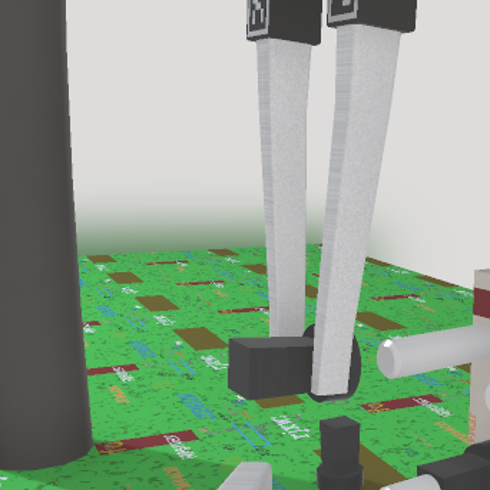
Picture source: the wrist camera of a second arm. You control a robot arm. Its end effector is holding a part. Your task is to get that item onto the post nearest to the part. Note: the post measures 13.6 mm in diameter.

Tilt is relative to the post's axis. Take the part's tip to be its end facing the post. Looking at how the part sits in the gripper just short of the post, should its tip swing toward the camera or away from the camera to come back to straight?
Its tip should swing 3° away from the camera.
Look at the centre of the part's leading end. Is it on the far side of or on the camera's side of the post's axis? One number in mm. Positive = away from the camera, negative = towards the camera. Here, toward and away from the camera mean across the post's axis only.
-0.9
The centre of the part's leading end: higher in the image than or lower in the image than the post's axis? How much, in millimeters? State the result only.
Higher, 2.3 mm
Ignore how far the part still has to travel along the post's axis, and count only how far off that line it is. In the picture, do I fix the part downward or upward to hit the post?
Fix it downward in the picture.
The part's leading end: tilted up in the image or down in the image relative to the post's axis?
Down
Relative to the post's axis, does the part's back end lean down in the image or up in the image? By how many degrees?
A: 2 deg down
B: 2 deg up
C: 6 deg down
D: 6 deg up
D
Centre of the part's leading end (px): (341,361)
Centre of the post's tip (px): (385,360)
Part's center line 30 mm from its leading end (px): (257,367)
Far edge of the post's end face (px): (376,361)
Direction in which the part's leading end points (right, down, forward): [0.82, -0.08, 0.57]
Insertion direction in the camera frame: [0.77, -0.17, 0.61]
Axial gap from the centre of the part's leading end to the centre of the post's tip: 18.1 mm
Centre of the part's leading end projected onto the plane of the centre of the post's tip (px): (385,353)
